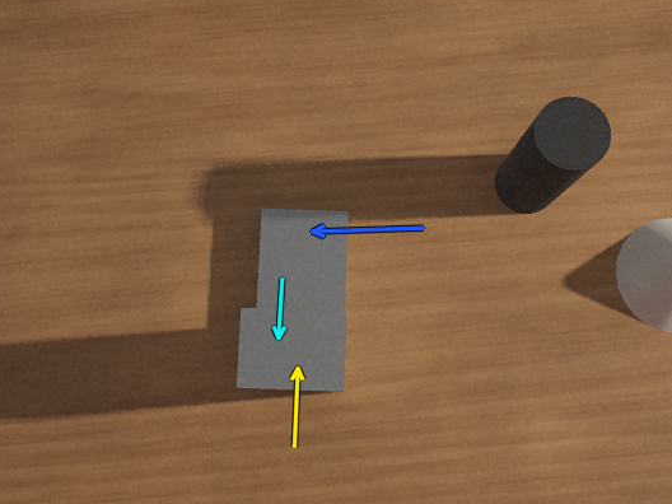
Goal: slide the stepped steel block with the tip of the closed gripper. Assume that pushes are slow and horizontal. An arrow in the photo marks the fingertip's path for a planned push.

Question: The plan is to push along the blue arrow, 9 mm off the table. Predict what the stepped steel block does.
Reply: It slides, and turns counterclockwise by about 20° (seen from above).
